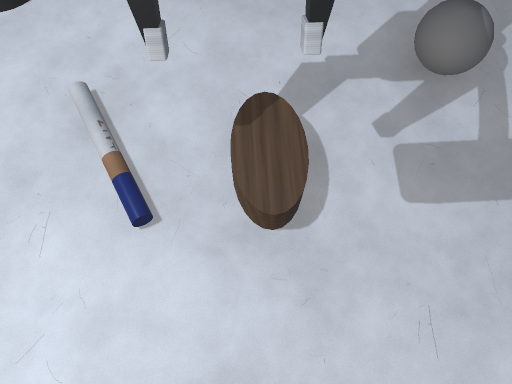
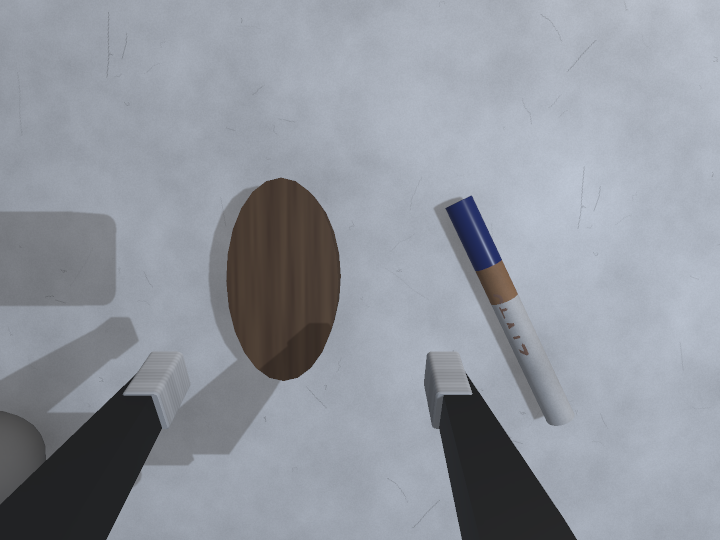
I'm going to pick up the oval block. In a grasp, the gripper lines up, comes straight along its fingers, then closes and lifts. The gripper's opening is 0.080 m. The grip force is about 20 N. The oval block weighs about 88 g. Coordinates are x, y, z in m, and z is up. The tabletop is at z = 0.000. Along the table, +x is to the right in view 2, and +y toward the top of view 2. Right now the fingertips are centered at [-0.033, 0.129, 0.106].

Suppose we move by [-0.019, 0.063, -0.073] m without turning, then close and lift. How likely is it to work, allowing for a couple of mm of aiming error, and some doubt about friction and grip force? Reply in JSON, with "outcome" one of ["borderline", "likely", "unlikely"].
{"outcome": "borderline"}
